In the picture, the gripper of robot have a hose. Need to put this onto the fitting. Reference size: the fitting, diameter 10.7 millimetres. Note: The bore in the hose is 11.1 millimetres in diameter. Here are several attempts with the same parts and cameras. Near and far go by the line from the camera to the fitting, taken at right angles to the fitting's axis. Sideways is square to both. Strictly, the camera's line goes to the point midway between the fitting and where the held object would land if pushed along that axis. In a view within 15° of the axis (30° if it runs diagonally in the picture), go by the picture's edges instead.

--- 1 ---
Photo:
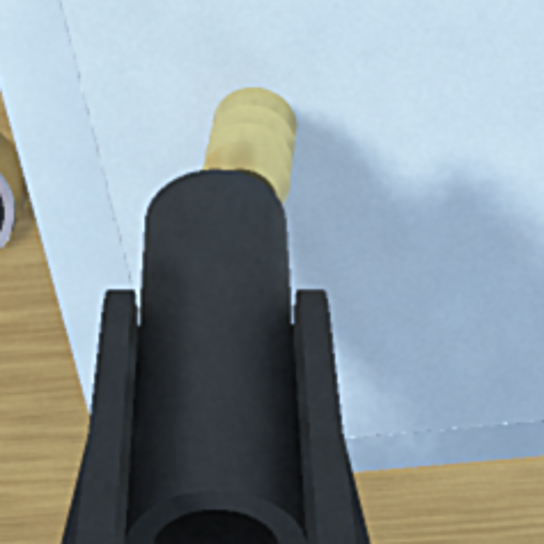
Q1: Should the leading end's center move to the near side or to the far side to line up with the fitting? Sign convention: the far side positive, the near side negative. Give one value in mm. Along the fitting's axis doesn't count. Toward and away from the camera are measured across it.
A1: 0.9
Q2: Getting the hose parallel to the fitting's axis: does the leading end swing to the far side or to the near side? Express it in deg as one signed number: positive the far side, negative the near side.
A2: 8
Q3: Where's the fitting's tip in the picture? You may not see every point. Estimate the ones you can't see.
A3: [241, 200]
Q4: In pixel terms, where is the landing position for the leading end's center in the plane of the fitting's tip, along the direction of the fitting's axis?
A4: [222, 190]
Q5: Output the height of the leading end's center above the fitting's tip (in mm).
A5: 6.9

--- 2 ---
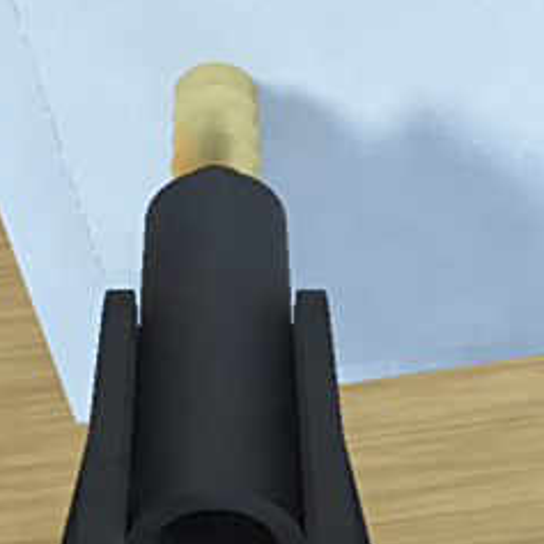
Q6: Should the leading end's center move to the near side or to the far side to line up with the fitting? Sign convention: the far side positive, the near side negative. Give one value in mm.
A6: 0.0
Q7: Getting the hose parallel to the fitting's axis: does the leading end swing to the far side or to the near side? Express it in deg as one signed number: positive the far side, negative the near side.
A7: 0
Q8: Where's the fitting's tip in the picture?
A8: [215, 193]
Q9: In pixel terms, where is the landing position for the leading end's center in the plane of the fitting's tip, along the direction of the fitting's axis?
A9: [215, 193]
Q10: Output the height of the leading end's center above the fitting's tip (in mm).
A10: 4.8

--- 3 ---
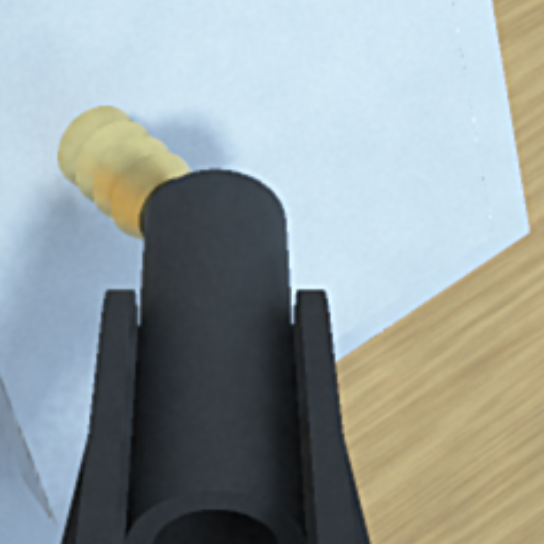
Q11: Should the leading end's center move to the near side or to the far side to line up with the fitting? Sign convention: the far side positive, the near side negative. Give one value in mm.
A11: -2.3
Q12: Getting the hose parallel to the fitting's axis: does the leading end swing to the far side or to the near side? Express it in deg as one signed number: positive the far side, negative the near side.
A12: -13
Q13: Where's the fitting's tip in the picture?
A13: [171, 211]
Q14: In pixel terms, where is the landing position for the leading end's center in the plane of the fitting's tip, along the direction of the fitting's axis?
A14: [195, 205]
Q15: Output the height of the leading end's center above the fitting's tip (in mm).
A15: 4.3

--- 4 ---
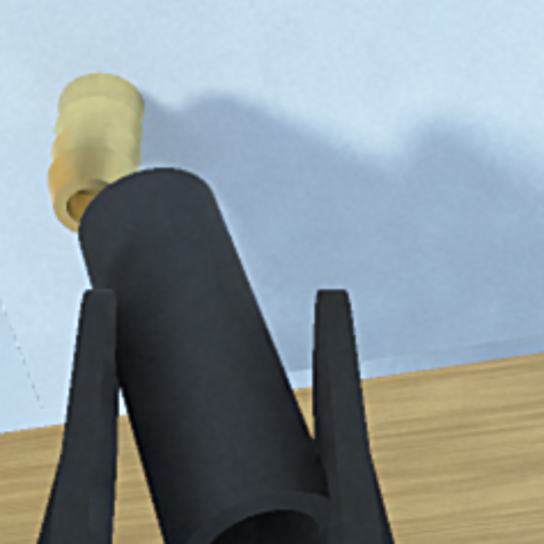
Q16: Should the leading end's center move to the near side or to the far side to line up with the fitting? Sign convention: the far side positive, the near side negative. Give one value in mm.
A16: 1.2
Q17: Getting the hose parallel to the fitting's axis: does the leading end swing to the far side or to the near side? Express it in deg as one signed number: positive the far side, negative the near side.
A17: 2
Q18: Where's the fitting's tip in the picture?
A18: [90, 207]
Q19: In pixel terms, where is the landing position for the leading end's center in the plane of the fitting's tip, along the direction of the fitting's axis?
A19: [148, 203]
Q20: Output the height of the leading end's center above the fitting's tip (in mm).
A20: 2.8

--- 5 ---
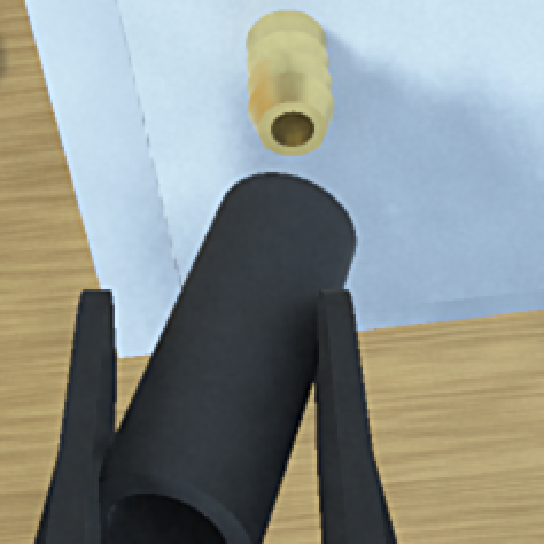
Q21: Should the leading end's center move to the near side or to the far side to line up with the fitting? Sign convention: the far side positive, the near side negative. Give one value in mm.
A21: 0.7
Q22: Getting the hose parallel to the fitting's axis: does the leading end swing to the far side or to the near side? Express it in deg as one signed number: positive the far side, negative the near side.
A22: -2
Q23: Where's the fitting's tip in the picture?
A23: [292, 129]
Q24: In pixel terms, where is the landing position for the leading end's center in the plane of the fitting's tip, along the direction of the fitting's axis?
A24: [281, 125]
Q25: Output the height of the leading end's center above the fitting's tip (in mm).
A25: 18.1

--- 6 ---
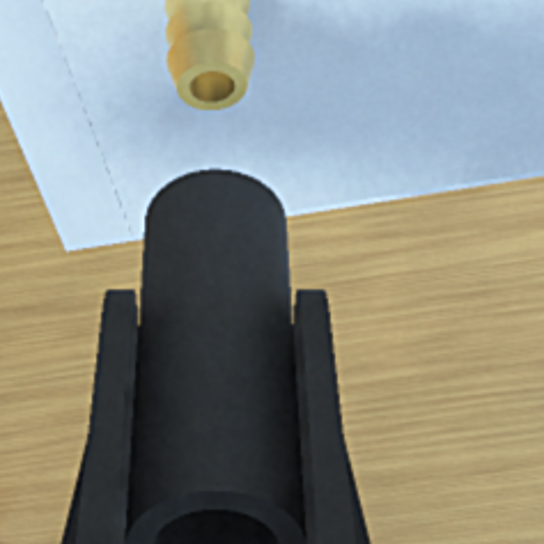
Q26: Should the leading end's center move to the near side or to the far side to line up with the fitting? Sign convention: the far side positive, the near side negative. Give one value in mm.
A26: -4.1
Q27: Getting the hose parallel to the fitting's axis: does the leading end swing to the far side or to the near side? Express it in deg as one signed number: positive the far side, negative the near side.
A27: -11
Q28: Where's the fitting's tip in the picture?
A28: [212, 86]
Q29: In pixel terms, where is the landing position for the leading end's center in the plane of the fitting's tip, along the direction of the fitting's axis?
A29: [209, 110]
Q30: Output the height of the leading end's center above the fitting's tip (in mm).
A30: 16.4

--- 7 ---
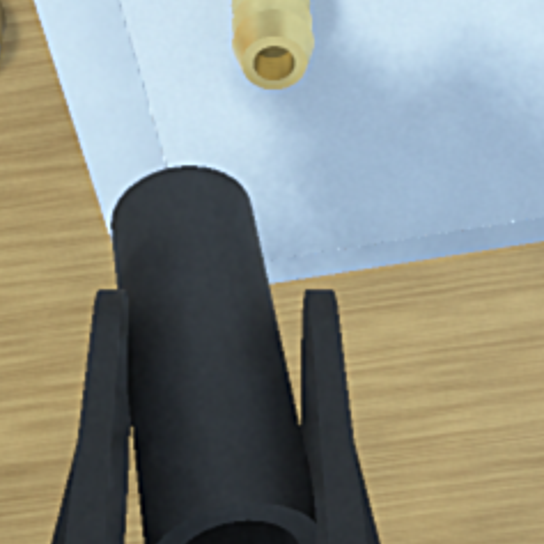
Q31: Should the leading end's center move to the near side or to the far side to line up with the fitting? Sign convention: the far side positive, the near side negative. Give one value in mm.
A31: -0.1
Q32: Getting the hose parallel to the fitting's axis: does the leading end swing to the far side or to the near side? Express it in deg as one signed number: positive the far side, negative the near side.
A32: 4
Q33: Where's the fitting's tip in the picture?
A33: [274, 63]
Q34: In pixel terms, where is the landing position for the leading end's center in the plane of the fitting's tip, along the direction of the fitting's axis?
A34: [186, 65]
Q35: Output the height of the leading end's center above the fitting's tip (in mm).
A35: 28.5
